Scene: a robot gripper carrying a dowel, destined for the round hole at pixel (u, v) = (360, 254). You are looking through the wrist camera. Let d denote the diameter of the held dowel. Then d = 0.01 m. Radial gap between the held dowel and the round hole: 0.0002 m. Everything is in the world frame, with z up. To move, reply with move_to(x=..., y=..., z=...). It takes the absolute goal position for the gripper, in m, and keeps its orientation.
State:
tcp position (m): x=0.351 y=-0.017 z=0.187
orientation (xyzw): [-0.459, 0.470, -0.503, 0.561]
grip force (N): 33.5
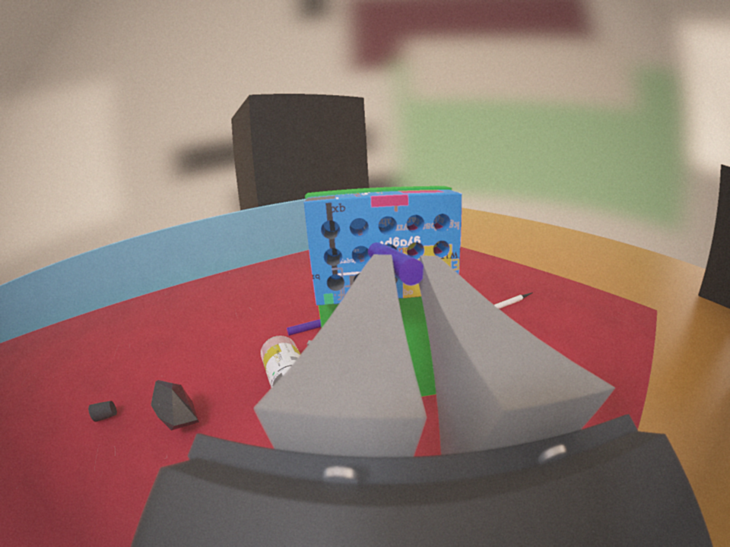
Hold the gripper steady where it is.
move_to(x=0.351, y=-0.017, z=0.187)
